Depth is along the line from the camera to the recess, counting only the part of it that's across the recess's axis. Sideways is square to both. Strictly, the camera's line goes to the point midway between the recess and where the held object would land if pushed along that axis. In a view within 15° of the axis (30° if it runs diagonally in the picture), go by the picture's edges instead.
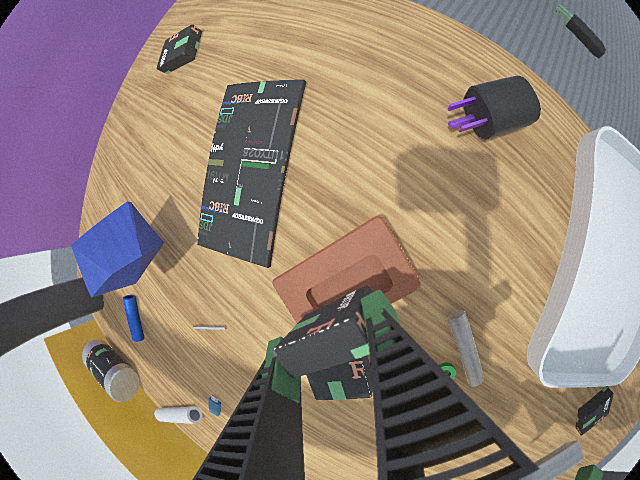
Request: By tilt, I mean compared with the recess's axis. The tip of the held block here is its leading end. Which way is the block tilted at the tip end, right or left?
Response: Right
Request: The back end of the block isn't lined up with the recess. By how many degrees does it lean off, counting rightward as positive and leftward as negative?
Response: -1.9°
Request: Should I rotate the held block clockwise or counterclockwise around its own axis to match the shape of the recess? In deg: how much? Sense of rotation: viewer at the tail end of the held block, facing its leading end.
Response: 0.5° counterclockwise
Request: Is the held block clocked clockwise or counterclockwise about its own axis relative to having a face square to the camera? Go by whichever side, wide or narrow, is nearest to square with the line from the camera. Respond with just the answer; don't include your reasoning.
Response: Clockwise
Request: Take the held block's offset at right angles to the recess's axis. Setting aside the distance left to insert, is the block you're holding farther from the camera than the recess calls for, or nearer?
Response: Farther
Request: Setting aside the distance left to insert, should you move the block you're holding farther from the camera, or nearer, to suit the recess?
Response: Nearer
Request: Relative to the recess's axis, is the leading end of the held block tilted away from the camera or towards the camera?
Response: Towards
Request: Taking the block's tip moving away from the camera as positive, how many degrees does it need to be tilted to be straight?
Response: 2.9°
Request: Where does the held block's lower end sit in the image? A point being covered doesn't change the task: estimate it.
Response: [341, 313]
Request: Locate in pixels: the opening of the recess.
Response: [347, 290]
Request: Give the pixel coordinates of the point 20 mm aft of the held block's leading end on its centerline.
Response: [331, 331]
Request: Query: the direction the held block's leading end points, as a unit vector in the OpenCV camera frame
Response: [0.32, -0.14, 0.94]
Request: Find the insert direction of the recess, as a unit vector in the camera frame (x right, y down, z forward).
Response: [0.27, -0.11, 0.96]
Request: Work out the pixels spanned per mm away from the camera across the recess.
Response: 1.7
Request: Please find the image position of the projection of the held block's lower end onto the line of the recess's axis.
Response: [345, 295]
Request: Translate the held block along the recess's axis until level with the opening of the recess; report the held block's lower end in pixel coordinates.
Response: [344, 307]
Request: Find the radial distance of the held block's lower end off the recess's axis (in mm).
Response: 11
